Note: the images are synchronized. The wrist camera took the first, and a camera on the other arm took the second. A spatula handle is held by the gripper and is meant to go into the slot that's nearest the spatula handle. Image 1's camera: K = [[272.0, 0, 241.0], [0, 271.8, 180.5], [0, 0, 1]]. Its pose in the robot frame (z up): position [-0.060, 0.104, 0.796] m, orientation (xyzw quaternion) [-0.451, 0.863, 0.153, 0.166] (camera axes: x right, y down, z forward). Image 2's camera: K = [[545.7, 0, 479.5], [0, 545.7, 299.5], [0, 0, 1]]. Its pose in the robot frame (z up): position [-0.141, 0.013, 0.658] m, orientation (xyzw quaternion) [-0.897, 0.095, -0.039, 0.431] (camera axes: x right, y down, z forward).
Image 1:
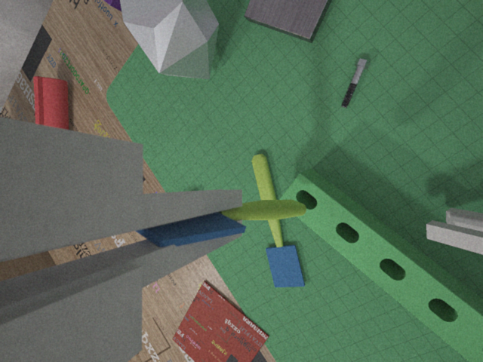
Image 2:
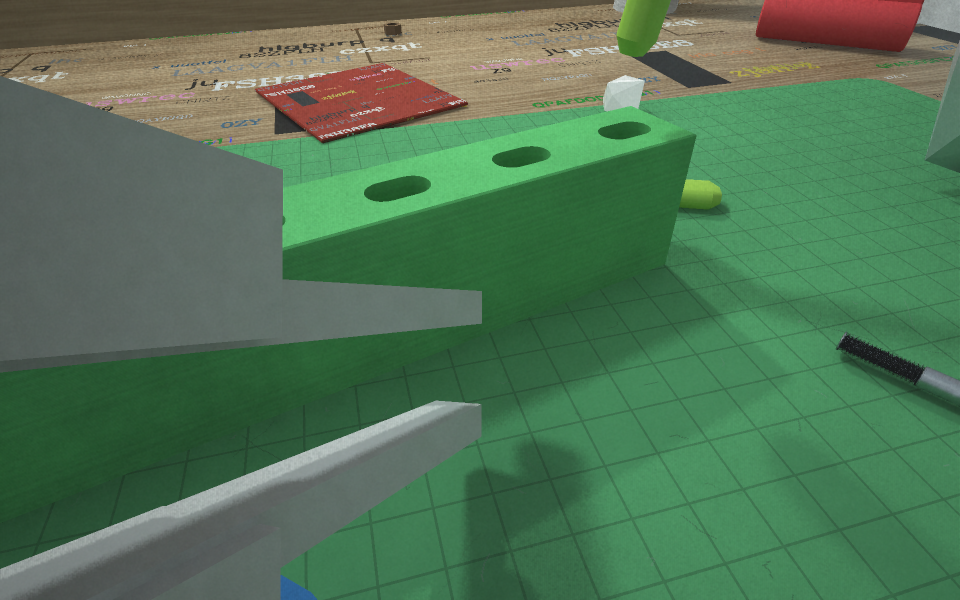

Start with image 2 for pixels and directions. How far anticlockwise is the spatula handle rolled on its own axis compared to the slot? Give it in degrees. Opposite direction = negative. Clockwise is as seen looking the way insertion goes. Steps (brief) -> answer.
Across its leading end, its midline runs from [623, 51] to [639, 56]
Matched to the slot, that would run from [625, 51] to [637, 56]
So it's rolled about 21° anticlockwise
Answer: +21
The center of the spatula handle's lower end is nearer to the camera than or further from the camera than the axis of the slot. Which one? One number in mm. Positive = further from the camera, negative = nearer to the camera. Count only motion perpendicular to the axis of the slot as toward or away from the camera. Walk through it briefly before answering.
Image 2: leading end at [631, 53], slot at [624, 130]
Image 1: leading end at [297, 207], slot at [306, 199]
Let g be the gap along the axis, d the offset away from image 2's camera, and s the offset to the right in image 2
s ≈ -1.3 mm
In image 2 it looks 20.1 mm out along the axis: 0.93 g + 0.36 d = 20.1
In image 1 it looks 7.6 mm out along the axis: 0.27 g + 0.8 d - 0.54 s = 7.6
Solving: g = 21.0 mm, d = 1.5 mm
Answer: +1.5
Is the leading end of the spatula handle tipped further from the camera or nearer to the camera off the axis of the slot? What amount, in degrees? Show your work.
If it were straight, the spatula handle would be seen about 76° from end-on
It's seen about 82° from end-on
Its tail end leans 82 - 76 = 6° further from the camera, so its leading end points nearer to the camera
Answer: nearer, 6°
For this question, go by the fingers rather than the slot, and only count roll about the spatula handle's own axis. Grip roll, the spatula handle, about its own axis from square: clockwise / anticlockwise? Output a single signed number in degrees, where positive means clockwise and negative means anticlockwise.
+18
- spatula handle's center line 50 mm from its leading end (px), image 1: [263, 210]
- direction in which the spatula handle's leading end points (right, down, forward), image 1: [0.54, 0.05, 0.84]
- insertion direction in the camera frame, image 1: [0.42, -0.11, 0.90]
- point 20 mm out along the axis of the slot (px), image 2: [635, 59]
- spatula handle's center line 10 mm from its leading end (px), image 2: [644, 14]
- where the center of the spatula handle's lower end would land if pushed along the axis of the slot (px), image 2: [620, 127]
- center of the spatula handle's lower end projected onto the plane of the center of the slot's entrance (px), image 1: [304, 201]
